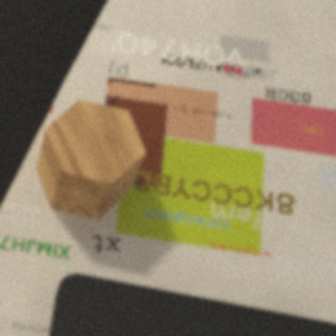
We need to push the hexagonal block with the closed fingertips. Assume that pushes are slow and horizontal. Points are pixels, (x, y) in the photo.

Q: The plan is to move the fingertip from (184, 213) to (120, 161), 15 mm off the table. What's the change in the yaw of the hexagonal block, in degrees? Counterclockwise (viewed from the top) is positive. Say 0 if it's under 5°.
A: 26
